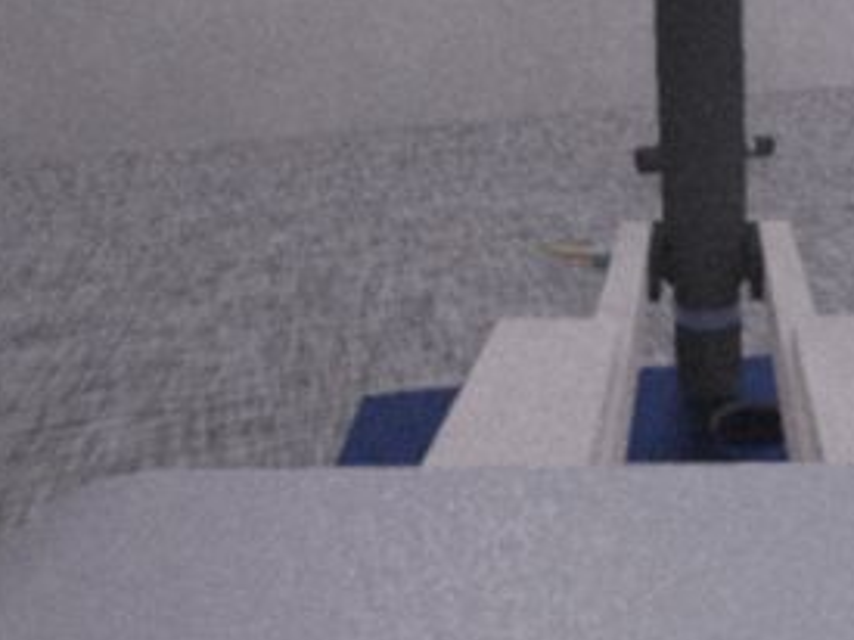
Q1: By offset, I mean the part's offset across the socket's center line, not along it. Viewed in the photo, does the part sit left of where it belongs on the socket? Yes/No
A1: Yes
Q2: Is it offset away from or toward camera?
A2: Away
